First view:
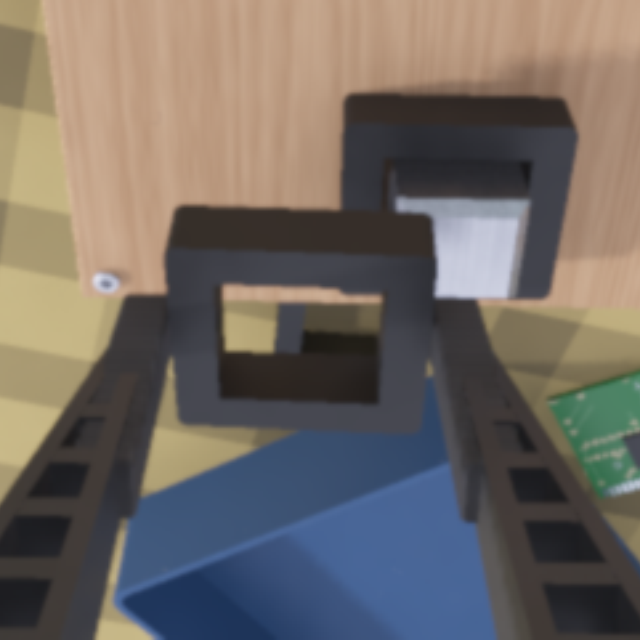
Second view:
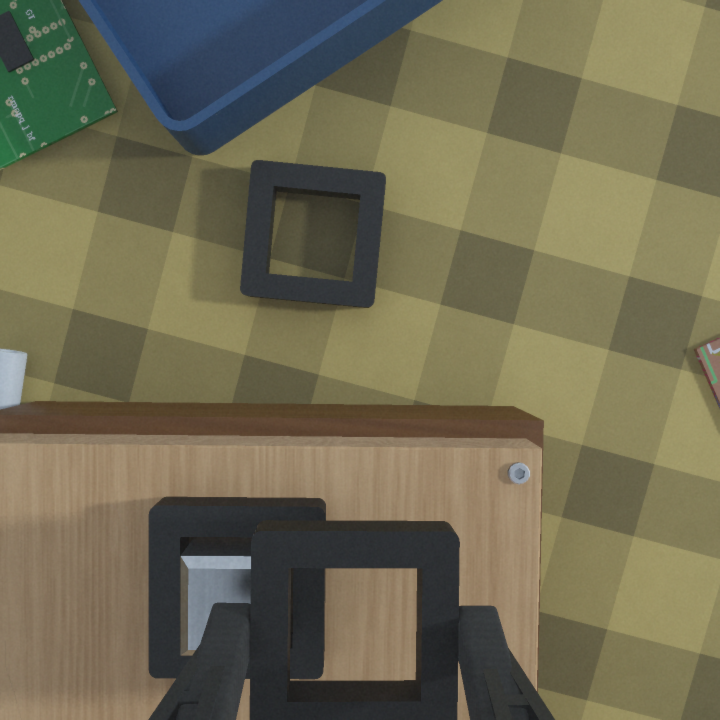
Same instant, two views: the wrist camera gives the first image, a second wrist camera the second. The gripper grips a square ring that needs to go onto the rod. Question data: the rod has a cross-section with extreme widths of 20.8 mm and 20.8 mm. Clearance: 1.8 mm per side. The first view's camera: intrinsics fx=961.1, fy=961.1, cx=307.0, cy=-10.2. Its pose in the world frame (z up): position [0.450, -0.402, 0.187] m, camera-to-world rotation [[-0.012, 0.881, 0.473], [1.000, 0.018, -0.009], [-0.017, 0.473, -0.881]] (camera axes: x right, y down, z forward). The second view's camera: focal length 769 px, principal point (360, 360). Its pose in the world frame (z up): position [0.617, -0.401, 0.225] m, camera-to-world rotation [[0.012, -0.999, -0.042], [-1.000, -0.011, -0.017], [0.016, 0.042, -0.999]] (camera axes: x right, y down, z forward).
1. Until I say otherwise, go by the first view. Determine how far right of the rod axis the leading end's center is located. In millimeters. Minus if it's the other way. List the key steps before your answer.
Leading end at (302, 299), rod at (459, 258)
Gap along the axis ≈ 7.9 mm
Pushed straight on, it lands at (303, 262)
Its miss has a component of 156.5 px left
Scale that way ≈ 6.23 px/mm
Offset = 156.5 / 6.23 = 25.1 mm
Final answer: -25.1

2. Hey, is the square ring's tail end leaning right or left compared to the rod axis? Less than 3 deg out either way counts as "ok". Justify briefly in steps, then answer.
Leading end at (302, 299)
10 mm back along its center line: (299, 353)
If it were straight, that would be at (300, 351)
The difference has a component of 1.4 px left
At about 6.88 px/mm, that's 1.4 / 6.88 = 0.2 mm
Its tail end leans asin(0.2 / 10) = 1° that way, so its leading end points right
Final answer: ok
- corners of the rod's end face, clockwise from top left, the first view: (410, 217), (518, 219), (506, 297), (404, 295)
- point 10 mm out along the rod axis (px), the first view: (467, 306)
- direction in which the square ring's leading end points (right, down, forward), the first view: [0.03, -0.50, 0.87]
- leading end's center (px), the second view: (353, 617)
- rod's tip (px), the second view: (229, 609)
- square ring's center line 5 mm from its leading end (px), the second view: (354, 627)
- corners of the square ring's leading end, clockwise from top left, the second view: (256, 519), (452, 520), (449, 714), (254, 715)
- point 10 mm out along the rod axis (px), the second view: (221, 628)
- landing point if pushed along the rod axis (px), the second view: (353, 603)

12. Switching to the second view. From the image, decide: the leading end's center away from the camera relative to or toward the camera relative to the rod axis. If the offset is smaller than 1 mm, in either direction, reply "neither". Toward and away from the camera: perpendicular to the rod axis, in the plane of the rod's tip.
toward
